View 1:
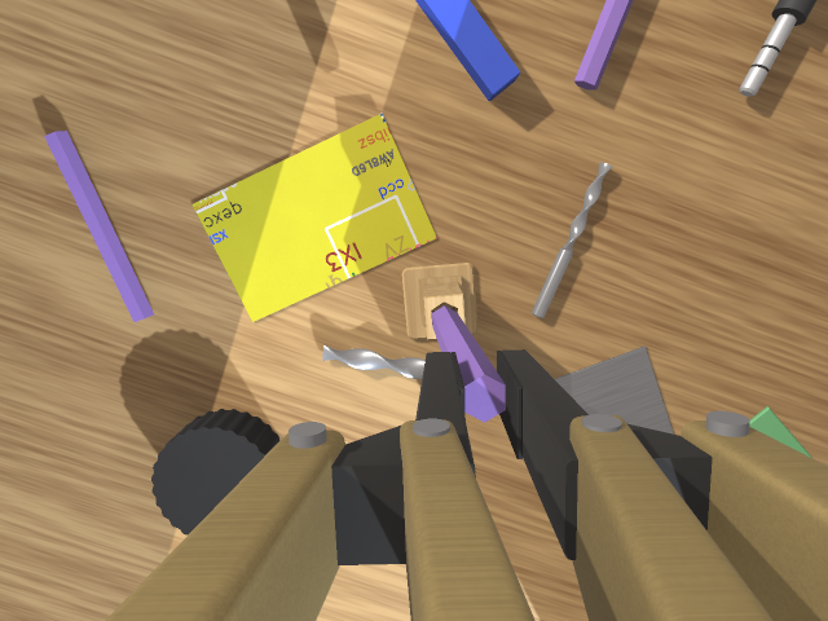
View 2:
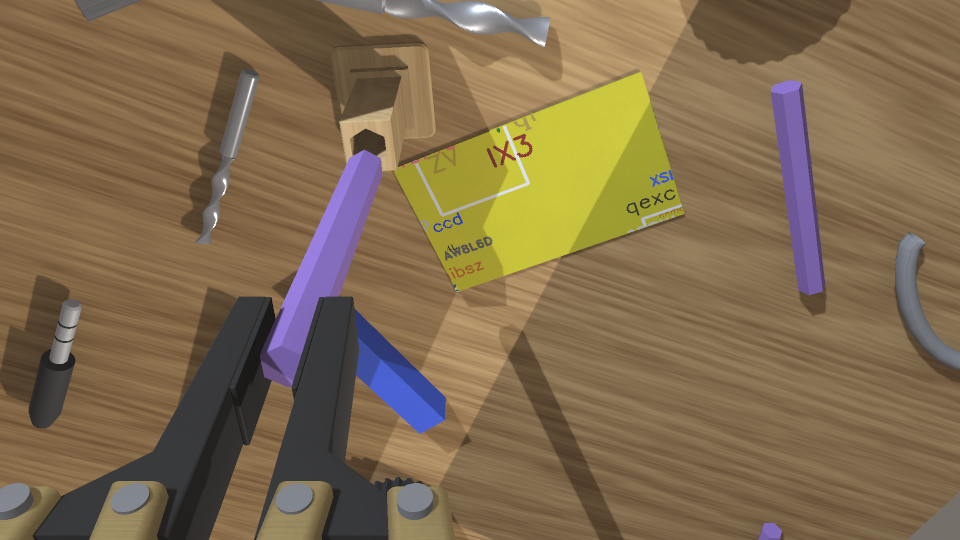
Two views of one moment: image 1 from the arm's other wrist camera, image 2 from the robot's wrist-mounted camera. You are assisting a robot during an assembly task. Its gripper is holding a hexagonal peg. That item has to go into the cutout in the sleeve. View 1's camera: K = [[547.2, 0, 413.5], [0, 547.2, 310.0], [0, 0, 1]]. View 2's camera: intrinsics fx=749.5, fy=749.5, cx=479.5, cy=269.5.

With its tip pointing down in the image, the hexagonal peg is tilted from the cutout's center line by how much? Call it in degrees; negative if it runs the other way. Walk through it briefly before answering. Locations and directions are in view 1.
Tip at [444, 319]
50 mm back along its center line: [464, 358]
If it were straight, that would be at [453, 360]
The difference has a component of 1.3 px up in the image
At about 4.01 px/mm, that's 1.3 / 4.01 = 0.3 mm
Its tail end leans asin(0.3 / 50) = 0° that way
Final answer: 0
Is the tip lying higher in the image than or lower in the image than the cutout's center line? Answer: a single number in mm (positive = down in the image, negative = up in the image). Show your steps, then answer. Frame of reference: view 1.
Tip at [444, 319], cutout at [445, 316]
Gap along the axis ≈ 9.9 mm
Pushed straight in, it lands at [443, 314]
Its miss has a component of 2.8 px up in the image
Scale that way ≈ 2.81 px/mm
Offset = 2.8 / 2.81 = 1.0 mm
Final answer: -1.0
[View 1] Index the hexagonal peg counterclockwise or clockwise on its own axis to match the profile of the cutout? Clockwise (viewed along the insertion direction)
counterclockwise
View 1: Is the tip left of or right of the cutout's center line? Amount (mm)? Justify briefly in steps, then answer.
Tip at [444, 319], cutout at [445, 316]
Gap along the axis ≈ 9.9 mm
Pushed straight in, it lands at [443, 314]
Its miss has a component of 1.7 px left
Scale that way ≈ 2.86 px/mm
Offset = 1.7 / 2.86 = 0.6 mm
Final answer: left, 0.6 mm
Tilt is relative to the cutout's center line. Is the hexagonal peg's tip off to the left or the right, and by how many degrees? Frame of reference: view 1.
The left, 3°
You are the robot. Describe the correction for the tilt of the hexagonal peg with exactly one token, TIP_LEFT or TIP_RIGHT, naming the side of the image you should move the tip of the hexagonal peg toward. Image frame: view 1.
TIP_RIGHT
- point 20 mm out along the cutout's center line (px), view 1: [447, 329]
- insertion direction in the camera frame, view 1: [0.01, -0.18, 0.98]
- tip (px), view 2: [366, 166]
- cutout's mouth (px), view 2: [368, 147]
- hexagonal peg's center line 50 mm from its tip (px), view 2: [322, 273]
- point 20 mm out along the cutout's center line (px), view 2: [358, 180]
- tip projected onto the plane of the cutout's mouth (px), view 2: [370, 150]
